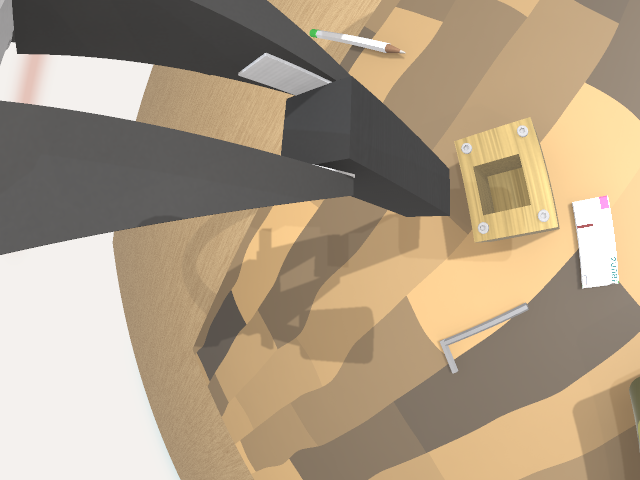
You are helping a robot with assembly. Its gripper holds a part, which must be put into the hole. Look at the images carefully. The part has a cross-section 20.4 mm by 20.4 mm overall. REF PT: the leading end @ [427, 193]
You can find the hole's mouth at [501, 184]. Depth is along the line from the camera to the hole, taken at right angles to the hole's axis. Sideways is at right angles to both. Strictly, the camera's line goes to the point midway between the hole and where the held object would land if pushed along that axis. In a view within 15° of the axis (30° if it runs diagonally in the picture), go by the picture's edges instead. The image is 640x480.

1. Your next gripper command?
Swing the part's back end 7° down in the image and 4° farther from the camera, pivoting on its leading end. Turn it 9° counterclockwise, as seen from its back end. Move the part 16.7 mm up in the image and 25.8 mm closer to the camera. Then push it straight in.
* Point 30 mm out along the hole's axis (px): [483, 171]
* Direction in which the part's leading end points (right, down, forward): [0.62, 0.08, 0.78]
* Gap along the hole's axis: 13.7 mm
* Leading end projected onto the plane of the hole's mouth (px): [440, 196]
